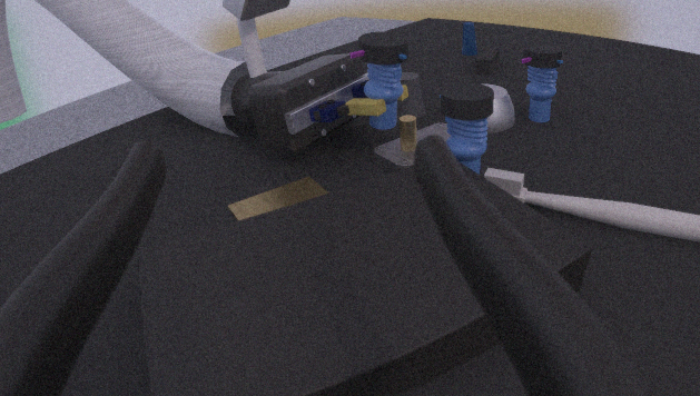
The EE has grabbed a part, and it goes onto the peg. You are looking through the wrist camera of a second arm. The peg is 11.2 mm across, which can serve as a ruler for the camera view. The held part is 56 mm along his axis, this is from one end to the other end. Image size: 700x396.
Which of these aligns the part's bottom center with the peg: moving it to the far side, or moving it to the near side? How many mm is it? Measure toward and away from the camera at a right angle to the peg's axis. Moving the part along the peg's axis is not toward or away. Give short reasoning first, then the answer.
Bottom at x=382, y=123, peg at x=407, y=118
Gap along the axis ≈ 1.1 mm
Pushed straight on, it lands at x=382, y=125
Its miss has a component of 5.4 px to the near side
Scale that way ≈ 0.6 px/mm
Offset = 5.4 / 0.6 = 9.0 mm
Answer: 9.0 mm to the far side
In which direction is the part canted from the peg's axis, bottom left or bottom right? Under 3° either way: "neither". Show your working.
Bottom at x=382, y=123
50 mm back along its center line: x=383, y=48
If it were straight, that would be at x=376, y=46
The difference has a component of 7.1 px right
At about 1.68 px/mm, that's 7.1 / 1.68 = 4.2 mm
Its back end leans asin(4.2 / 50) = 5° that way, so its bottom points left
Answer: Left
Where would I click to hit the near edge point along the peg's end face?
x=408, y=121
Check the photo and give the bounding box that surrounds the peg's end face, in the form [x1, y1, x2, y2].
[399, 115, 416, 121]
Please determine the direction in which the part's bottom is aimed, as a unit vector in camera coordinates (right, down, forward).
[0.07, 0.87, 0.49]
